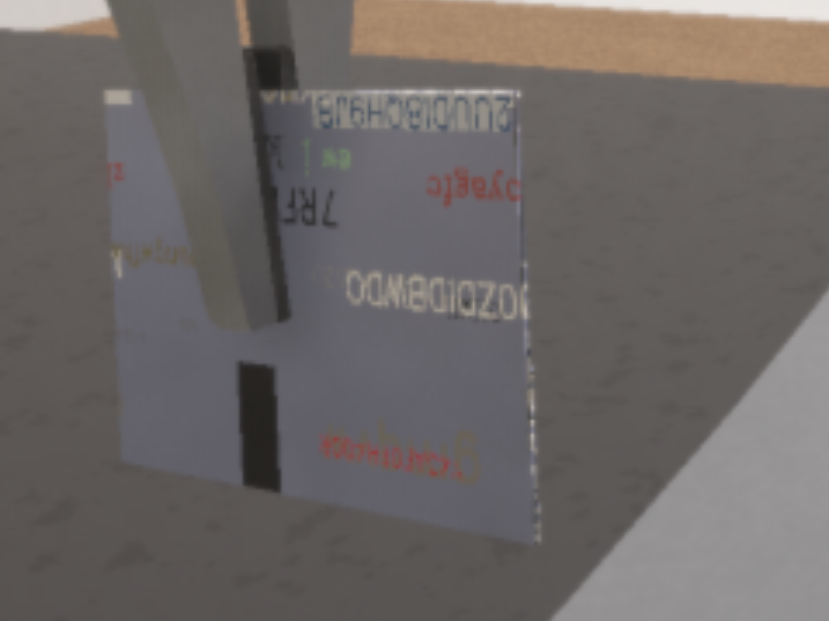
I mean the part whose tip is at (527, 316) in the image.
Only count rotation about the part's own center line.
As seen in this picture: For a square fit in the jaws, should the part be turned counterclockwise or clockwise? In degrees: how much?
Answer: 5 degrees counterclockwise
